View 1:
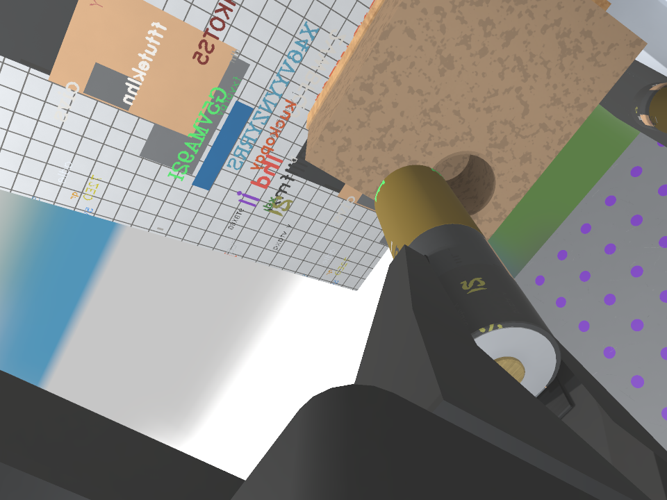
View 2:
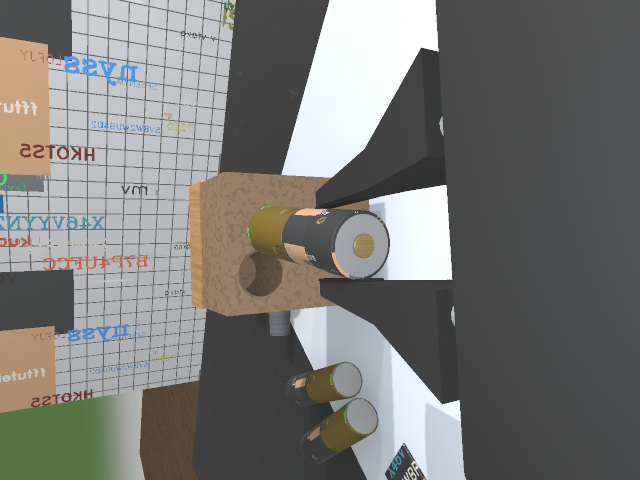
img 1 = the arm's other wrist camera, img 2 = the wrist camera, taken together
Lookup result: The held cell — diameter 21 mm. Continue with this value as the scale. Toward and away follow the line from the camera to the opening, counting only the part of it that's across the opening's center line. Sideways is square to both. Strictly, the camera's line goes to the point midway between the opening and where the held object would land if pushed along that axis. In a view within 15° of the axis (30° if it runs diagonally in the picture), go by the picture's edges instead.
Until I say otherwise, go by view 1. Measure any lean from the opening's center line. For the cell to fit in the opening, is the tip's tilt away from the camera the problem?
No
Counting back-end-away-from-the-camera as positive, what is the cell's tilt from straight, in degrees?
5 degrees
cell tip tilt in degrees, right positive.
-3
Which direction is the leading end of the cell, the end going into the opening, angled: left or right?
left
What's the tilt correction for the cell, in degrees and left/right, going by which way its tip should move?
3° right
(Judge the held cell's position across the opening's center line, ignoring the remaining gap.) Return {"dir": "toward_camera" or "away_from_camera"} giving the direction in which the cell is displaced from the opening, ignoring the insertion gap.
{"dir": "toward_camera"}
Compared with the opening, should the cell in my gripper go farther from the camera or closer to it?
It should go farther from the camera.
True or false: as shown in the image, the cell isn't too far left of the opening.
False
